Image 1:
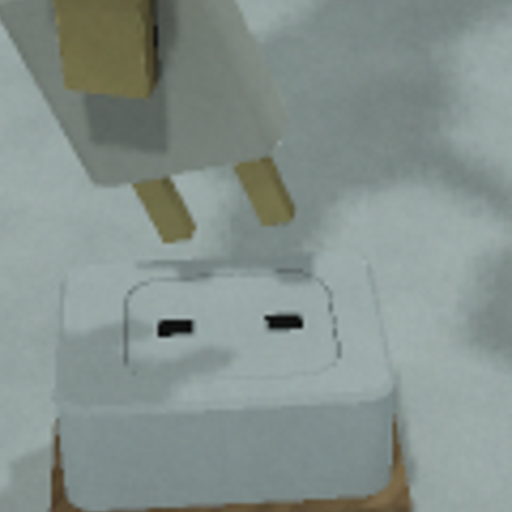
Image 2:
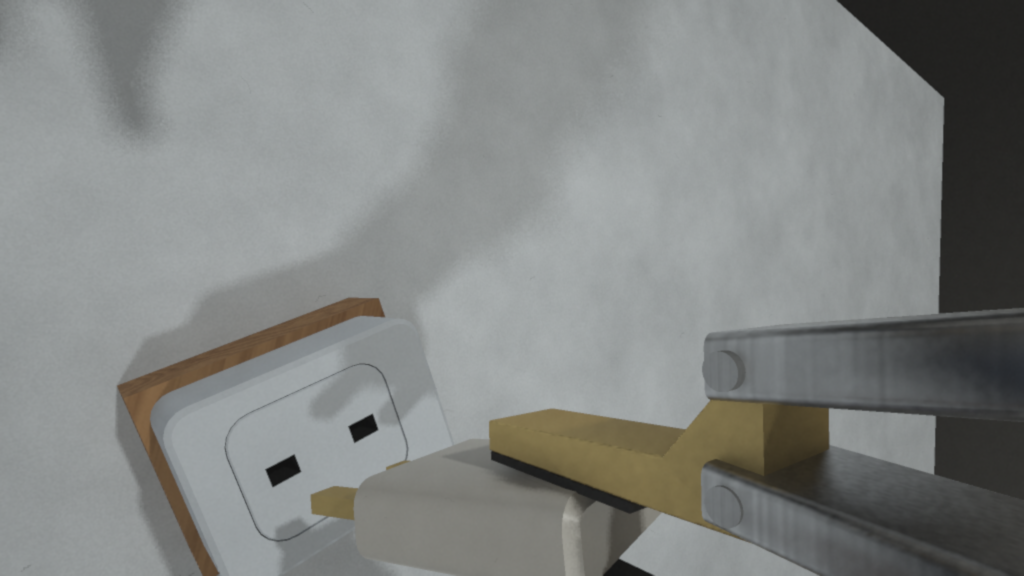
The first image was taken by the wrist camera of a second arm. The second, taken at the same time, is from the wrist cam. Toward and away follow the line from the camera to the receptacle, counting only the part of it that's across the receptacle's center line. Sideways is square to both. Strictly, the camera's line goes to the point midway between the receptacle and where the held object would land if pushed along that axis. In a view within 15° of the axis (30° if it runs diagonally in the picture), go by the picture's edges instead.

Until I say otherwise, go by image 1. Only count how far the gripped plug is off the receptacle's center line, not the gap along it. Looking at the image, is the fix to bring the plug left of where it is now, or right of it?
The fix is to bring it left.
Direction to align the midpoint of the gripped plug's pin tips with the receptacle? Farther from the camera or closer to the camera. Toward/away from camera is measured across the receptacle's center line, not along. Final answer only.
closer
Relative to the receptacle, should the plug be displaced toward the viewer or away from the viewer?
Toward the viewer
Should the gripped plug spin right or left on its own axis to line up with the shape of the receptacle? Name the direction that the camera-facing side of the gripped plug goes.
right
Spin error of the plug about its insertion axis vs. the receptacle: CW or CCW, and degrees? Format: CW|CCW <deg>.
CW 19
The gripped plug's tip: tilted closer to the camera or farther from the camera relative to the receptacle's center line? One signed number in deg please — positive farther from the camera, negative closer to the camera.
-1
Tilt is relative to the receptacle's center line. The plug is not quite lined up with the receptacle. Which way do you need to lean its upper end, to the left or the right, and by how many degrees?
To the right, 21°
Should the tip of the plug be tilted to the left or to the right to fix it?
The tip should be tilted to the left.
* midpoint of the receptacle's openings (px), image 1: (230, 324)
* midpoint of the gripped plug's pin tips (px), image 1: (230, 228)
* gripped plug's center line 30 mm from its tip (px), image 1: (167, 107)
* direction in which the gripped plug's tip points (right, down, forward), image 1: [0.40, 0.75, 0.53]
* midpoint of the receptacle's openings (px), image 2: (325, 448)
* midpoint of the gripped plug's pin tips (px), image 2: (360, 484)
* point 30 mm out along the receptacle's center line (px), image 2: (374, 477)
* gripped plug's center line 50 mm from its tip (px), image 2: (553, 503)
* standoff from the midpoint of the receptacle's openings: 21.3 mm
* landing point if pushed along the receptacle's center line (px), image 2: (327, 463)
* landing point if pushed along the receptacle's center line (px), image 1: (233, 313)
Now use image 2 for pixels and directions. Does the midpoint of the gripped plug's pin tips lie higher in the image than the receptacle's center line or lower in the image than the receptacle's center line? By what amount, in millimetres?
lower, 2.7 mm
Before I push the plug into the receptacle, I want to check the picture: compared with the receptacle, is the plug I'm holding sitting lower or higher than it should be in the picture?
lower
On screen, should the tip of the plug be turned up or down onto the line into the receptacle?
up
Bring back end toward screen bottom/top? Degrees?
Toward screen bottom, 17°
